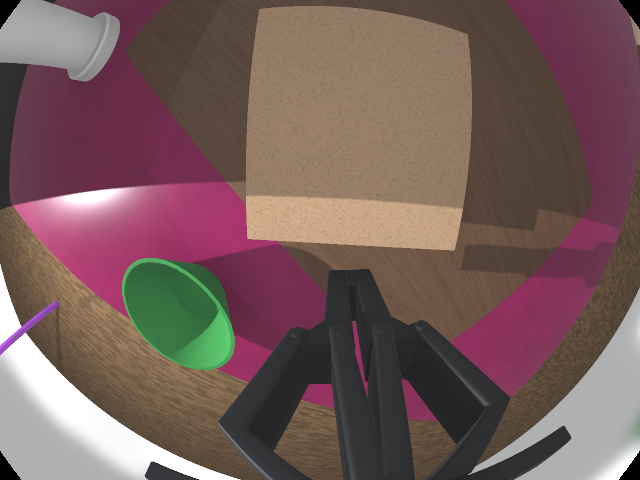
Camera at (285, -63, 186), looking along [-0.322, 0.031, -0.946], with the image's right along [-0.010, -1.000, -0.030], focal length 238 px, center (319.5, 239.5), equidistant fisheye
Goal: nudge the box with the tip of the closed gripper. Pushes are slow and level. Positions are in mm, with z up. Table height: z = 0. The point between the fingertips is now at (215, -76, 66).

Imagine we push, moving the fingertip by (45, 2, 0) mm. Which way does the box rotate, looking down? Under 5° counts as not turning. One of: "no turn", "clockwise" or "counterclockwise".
no turn
